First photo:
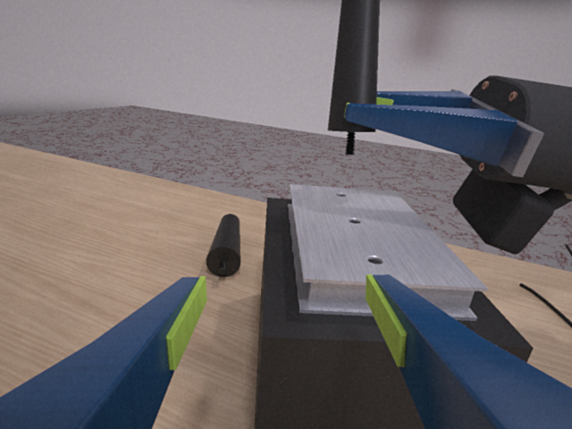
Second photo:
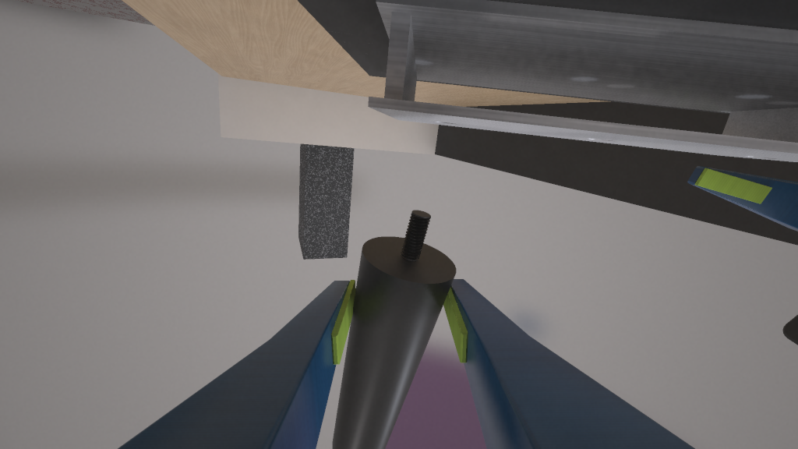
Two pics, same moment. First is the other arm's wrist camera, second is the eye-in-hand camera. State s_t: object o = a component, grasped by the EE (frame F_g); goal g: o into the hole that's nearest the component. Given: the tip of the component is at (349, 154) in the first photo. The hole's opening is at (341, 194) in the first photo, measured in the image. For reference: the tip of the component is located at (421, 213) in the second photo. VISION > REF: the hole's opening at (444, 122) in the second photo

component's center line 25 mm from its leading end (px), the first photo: (352, 113)
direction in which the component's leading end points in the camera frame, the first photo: [-0.03, 0.96, 0.26]
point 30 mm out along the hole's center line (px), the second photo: (429, 227)
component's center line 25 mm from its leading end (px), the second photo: (401, 287)
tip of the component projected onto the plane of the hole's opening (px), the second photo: (433, 121)
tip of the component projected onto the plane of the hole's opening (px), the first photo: (343, 193)
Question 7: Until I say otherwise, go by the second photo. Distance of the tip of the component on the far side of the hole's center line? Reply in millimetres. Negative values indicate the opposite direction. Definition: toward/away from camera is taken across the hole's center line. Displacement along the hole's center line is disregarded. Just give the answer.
-2.5
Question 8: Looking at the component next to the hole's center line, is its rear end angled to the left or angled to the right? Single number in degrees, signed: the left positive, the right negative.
+7.6
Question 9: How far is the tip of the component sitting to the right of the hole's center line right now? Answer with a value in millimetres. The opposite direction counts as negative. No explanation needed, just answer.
-2.9
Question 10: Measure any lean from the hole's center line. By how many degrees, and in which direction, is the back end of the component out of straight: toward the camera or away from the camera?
2.7°, away from the camera
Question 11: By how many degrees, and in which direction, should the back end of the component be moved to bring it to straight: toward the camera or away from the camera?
2.7°, toward the camera
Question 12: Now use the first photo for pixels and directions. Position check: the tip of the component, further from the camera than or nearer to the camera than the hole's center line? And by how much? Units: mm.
3.5 mm further
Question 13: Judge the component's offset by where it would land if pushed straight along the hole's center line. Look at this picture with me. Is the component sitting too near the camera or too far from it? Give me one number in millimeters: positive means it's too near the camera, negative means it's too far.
-3.5 mm
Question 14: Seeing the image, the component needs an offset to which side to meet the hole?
The left
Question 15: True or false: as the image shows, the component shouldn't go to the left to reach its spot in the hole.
False
